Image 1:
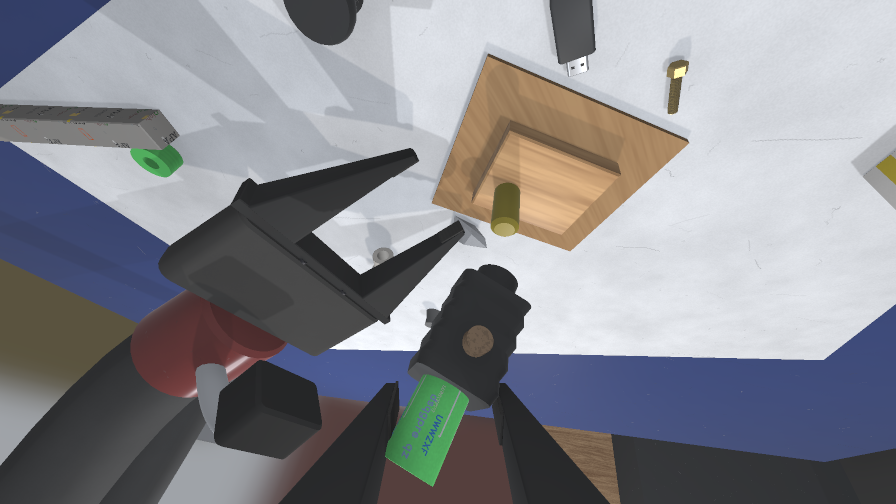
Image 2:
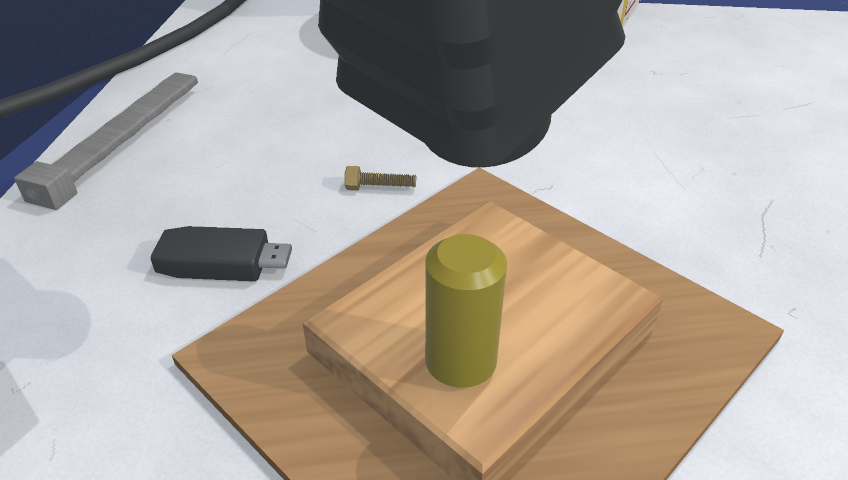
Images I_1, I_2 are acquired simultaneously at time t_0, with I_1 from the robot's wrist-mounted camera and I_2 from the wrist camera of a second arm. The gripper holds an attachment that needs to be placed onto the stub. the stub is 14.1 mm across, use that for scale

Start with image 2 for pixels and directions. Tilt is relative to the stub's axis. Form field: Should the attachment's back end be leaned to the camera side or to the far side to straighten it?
The back end should be leaned 16° to the far side.
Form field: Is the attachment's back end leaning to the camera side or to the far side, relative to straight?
The back end leans 16° to the camera side.
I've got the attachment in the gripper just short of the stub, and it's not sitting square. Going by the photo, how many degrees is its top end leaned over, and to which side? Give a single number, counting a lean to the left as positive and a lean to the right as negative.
7°
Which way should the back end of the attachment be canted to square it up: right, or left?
It should be canted right.
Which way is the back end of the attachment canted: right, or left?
It's canted left.
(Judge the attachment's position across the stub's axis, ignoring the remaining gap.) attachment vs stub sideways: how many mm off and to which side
1.5 mm, right
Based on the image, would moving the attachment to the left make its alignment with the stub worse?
No
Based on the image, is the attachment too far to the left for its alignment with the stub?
No
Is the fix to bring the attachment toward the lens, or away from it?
Away from the lens, 1.9 mm.
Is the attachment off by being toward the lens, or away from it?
Toward the lens, 1.9 mm.
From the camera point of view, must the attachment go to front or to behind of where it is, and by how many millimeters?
To behind, 1.9 mm
